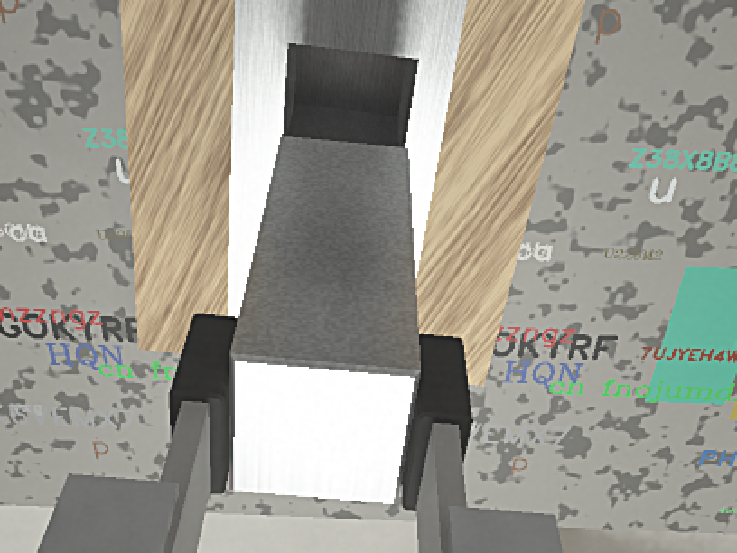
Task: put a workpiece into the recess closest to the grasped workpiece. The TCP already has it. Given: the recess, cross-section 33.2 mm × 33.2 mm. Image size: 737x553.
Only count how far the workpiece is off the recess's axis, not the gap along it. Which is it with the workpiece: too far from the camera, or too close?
Too far from the camera, 3.7 mm.
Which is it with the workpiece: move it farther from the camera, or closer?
Move it closer to the camera, 3.7 mm.
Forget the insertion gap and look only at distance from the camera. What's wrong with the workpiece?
Too far from the camera.
